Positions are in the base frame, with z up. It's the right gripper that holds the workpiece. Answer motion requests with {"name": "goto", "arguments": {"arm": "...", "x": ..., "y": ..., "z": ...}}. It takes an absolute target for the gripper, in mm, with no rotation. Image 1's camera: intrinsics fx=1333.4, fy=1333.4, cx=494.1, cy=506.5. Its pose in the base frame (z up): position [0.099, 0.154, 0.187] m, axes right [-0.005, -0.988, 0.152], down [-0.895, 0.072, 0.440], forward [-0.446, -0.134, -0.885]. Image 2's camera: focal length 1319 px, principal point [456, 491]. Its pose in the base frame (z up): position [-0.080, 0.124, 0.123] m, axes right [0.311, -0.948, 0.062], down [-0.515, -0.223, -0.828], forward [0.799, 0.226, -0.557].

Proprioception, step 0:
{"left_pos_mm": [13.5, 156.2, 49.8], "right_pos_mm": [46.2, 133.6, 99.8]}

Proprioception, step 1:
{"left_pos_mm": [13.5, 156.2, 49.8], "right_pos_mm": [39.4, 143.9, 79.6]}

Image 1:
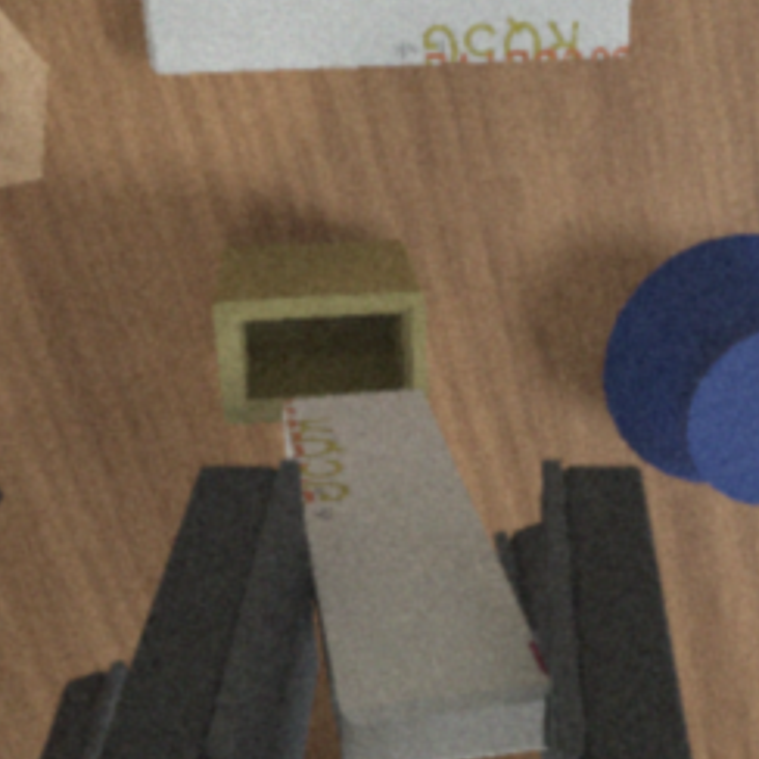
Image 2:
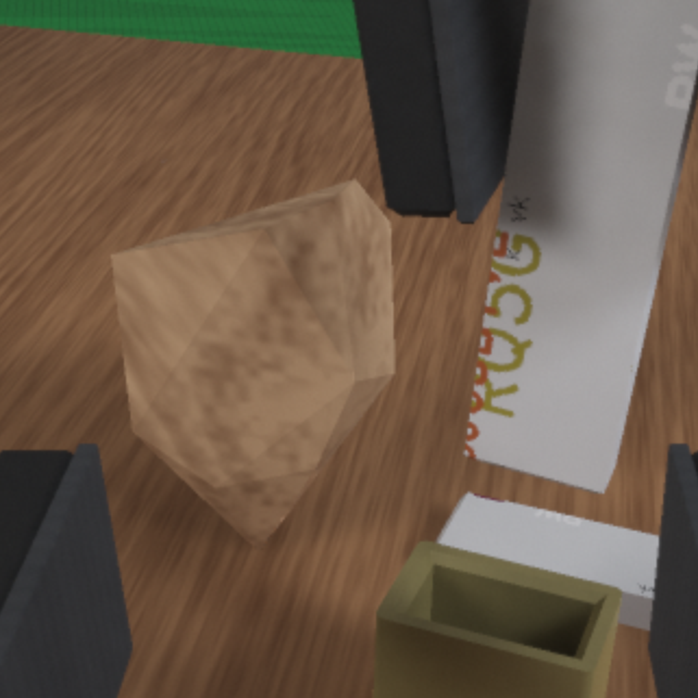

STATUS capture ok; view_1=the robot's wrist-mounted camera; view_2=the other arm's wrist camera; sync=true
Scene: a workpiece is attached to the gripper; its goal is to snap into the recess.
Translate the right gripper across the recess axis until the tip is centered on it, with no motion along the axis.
{"name": "goto", "arguments": {"arm": "right", "x": 39.3, "y": 146.5, "z": 79.6}}
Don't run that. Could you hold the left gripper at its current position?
{"name": "goto", "arguments": {"arm": "left", "x": 13.5, "y": 156.2, "z": 49.8}}
